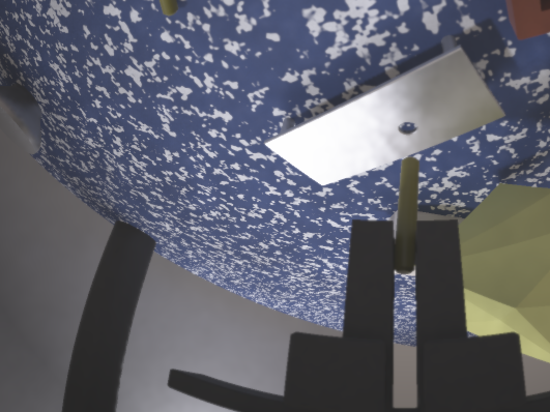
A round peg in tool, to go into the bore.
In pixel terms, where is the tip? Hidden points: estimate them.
(410, 159)
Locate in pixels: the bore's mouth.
(408, 128)
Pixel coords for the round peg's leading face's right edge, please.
(416, 160)
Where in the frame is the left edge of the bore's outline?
(399, 128)
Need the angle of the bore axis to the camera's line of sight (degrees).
50°
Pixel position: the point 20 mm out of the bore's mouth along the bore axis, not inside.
(408, 175)
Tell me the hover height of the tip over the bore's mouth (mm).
10.9 mm
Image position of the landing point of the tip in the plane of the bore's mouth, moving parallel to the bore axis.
(410, 135)
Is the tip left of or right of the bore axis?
right
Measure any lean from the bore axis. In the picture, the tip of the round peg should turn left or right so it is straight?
left
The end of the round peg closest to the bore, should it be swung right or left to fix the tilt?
It should be swung left.
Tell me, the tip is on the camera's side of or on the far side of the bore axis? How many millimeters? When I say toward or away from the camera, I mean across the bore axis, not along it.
far side, 4.0 mm
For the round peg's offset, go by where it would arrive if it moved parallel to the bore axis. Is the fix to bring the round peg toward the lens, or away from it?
Toward the lens, 4.0 mm.
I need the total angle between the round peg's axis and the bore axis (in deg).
4°
